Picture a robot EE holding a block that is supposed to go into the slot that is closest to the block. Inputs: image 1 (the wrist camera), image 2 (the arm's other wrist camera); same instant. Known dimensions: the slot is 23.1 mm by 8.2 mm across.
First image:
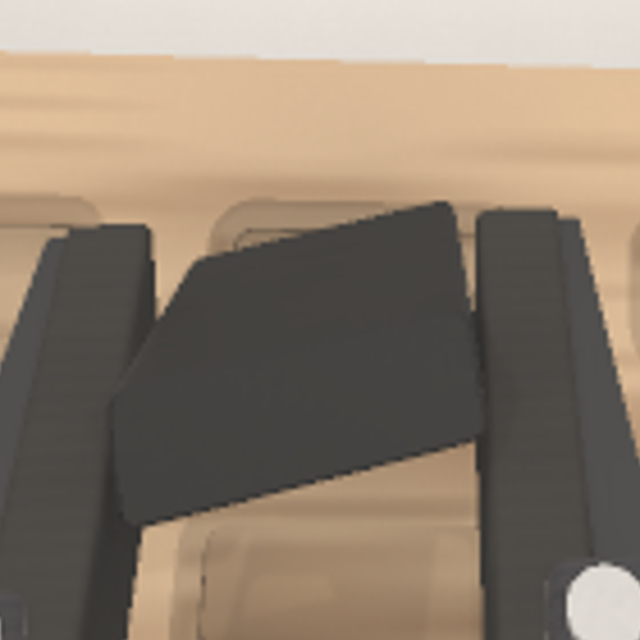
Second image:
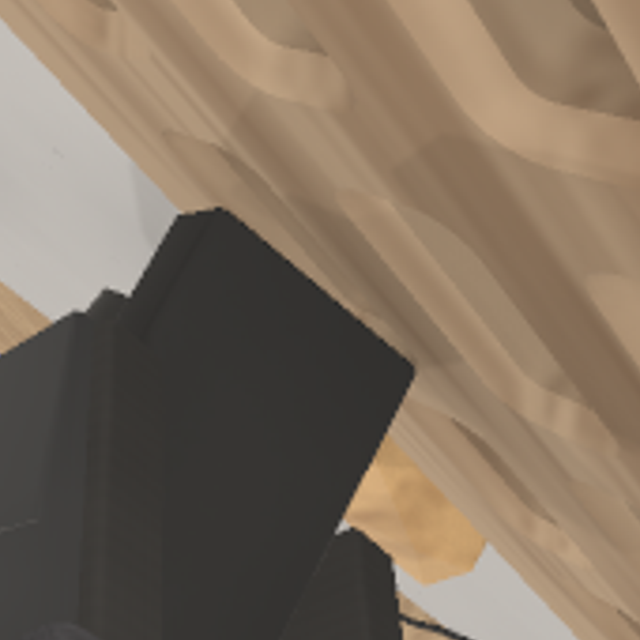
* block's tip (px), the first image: (328, 277)
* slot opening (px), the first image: (368, 285)
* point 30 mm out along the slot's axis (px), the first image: (375, 267)
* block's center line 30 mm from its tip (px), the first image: (307, 374)
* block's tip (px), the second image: (300, 293)
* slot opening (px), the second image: (293, 253)
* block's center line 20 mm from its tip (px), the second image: (178, 517)
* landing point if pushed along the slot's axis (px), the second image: (312, 277)
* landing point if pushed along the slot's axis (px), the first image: (328, 278)

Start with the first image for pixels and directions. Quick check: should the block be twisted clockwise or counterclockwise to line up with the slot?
clockwise

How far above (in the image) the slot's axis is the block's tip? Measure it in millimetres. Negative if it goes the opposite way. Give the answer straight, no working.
0.5

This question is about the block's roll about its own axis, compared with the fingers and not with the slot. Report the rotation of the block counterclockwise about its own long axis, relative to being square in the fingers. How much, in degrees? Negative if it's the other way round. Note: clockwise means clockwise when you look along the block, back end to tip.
10.1

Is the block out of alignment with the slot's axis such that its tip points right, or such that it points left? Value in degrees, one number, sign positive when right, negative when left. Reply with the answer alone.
1.5

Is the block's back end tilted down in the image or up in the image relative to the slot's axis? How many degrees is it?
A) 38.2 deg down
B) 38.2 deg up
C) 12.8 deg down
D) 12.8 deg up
C

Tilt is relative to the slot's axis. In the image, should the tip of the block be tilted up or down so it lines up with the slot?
down

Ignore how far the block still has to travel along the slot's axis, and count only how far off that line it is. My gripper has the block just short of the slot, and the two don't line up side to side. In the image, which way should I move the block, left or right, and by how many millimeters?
Right, 3.4 mm

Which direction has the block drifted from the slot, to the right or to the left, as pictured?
It has drifted to the left.

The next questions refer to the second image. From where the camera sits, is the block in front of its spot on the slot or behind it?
behind

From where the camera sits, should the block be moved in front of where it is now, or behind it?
in front
